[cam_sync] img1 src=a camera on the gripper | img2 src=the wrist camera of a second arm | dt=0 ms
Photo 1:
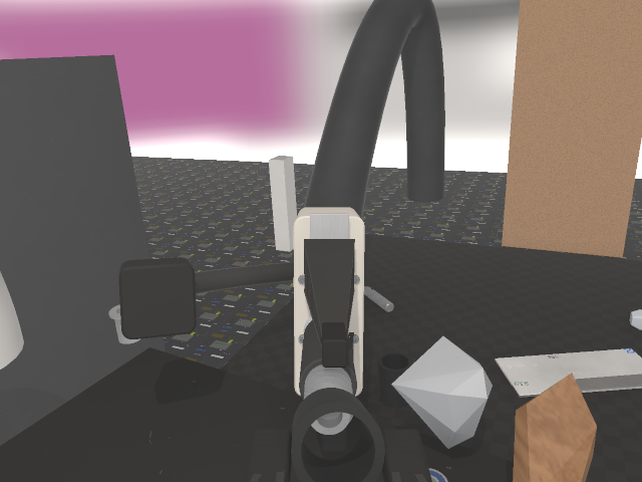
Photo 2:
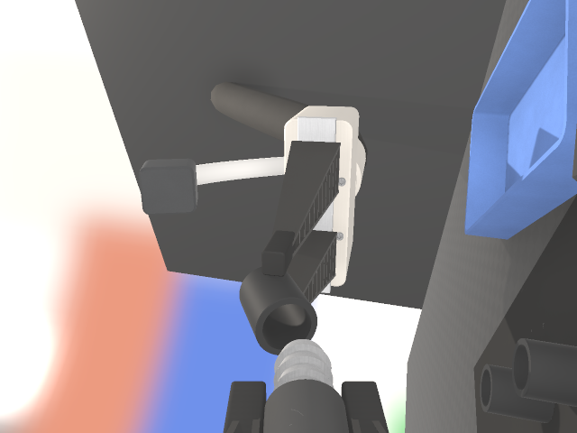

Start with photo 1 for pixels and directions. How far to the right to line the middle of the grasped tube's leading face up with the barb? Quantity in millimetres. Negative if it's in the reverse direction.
-0.4

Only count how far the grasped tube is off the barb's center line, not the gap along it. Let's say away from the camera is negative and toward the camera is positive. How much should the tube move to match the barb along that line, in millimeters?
-4.7 mm

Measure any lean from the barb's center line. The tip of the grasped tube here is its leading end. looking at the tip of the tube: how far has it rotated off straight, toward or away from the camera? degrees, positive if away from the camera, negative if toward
+17°

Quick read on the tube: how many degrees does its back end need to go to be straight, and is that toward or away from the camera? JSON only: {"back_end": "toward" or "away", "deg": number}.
{"back_end": "away", "deg": 17}

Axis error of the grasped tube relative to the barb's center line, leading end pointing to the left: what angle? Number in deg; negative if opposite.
3

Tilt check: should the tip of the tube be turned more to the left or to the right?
right

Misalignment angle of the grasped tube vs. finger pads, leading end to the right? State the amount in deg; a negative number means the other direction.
-2
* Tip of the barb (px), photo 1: (329, 415)
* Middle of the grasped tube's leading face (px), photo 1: (330, 427)
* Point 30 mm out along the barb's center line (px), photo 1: (331, 470)
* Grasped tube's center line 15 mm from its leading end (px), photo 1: (334, 439)
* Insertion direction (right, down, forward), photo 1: [0.00, -0.13, 0.99]
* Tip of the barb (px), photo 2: (302, 357)
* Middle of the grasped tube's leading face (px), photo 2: (287, 327)
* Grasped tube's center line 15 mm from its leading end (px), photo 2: (275, 306)
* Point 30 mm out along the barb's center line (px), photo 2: (300, 305)
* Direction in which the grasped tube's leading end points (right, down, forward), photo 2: [0.30, 0.28, -0.91]
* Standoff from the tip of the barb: 16.3 mm
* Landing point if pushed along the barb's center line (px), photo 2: (287, 357)
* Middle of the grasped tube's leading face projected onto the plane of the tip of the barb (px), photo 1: (329, 401)

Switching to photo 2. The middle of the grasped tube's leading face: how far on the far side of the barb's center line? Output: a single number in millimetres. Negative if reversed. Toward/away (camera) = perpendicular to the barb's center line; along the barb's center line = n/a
0.1
